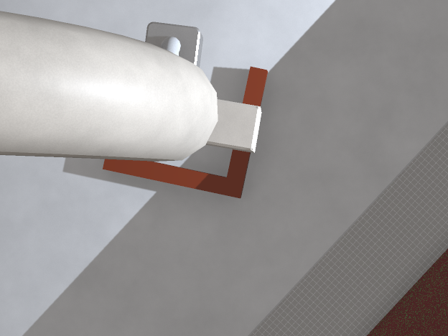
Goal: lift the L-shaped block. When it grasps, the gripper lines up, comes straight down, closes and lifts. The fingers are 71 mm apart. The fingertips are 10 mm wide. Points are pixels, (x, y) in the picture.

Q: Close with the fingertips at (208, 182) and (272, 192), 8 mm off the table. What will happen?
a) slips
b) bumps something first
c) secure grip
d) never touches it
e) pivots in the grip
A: b
